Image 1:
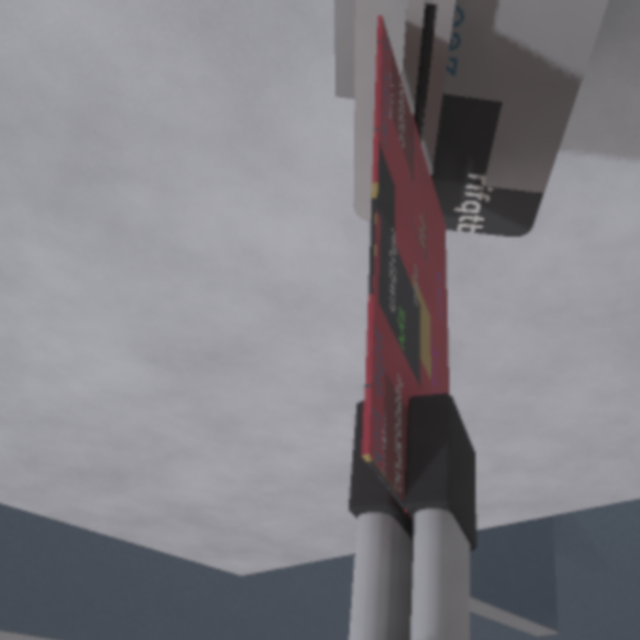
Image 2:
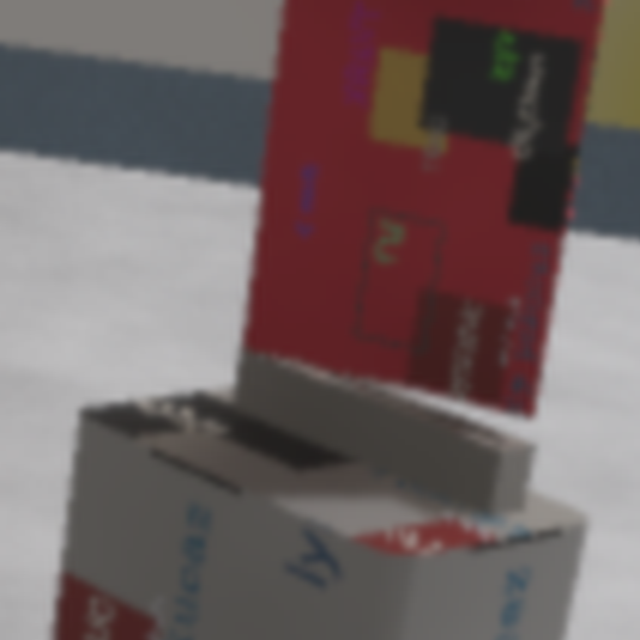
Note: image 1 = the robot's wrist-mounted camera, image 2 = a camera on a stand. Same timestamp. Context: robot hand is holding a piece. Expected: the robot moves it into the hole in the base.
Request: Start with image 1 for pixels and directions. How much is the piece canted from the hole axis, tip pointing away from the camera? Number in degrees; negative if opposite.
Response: 0
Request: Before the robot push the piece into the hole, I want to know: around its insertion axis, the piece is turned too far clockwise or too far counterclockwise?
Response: Too far counterclockwise
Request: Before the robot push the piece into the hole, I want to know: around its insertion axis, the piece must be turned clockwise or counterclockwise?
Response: Clockwise
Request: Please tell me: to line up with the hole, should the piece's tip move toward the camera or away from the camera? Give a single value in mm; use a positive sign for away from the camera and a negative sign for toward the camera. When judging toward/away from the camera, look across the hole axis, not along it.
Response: 0.0
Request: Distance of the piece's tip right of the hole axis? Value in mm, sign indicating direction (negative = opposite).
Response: 0.0
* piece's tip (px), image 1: [417, 137]
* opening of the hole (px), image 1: [417, 132]
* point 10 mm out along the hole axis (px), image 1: [415, 166]
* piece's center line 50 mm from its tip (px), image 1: [417, 336]
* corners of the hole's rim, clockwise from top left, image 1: [424, 2], [437, 4], [412, 225], [402, 223]
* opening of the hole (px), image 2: [381, 392]
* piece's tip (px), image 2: [383, 383]
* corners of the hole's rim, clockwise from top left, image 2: [263, 348], [273, 347], [510, 441], [500, 442]
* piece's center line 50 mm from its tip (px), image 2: [427, 83]
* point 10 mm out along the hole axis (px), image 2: [391, 335]
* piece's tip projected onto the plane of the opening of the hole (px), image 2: [381, 392]
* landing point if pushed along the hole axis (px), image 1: [417, 132]
